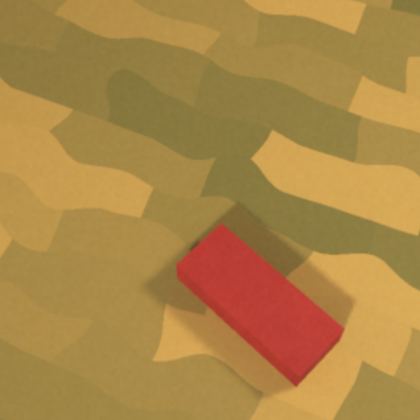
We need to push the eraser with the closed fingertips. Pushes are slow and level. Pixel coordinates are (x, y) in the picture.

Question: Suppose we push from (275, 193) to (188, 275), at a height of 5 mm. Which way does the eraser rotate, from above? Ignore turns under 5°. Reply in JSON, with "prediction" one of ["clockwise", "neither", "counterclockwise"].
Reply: {"prediction": "counterclockwise"}
